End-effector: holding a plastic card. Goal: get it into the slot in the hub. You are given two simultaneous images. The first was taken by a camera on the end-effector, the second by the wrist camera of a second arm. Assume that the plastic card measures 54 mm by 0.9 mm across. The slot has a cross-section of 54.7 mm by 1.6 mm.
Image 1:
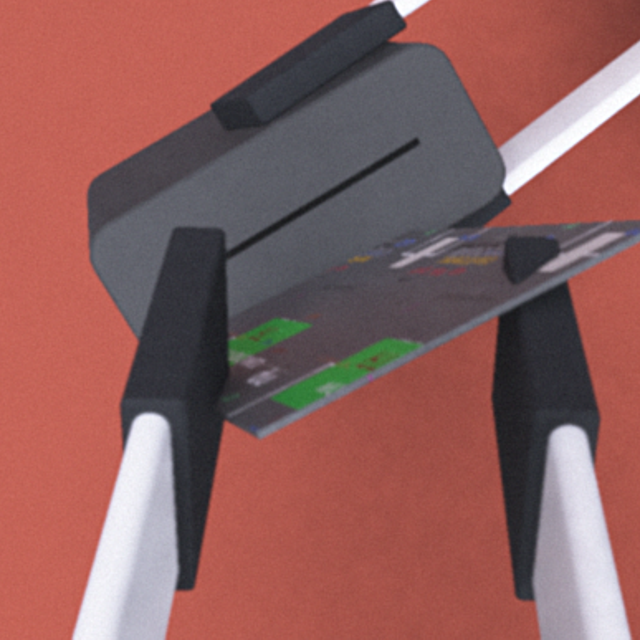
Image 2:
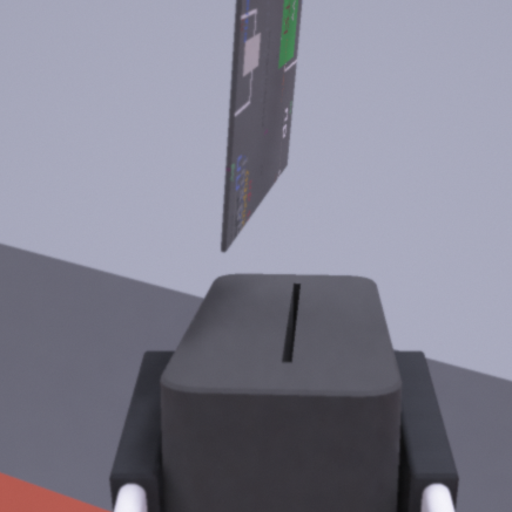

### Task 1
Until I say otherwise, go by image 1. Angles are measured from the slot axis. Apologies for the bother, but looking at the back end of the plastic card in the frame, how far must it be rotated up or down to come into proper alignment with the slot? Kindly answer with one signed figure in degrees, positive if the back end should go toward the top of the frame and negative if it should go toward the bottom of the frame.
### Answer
-9°
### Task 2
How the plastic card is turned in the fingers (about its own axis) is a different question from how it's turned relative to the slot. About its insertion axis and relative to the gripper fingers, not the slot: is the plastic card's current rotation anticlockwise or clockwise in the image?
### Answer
anticlockwise
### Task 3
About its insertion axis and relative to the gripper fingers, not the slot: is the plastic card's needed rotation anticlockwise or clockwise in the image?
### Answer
clockwise
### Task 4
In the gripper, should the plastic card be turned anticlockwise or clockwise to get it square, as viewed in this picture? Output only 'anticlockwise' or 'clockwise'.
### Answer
clockwise
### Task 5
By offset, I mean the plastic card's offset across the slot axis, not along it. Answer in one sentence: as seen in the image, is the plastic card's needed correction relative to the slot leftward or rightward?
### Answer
Its needed correction is rightward.
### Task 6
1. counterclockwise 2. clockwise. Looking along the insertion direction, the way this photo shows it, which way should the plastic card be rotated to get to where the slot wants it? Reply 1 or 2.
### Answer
1
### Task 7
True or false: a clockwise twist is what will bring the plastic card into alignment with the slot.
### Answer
False
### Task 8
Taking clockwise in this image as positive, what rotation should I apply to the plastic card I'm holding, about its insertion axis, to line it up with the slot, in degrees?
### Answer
-8°
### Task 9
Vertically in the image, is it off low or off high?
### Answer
Low
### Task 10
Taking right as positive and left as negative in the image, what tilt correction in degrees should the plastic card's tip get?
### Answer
7°
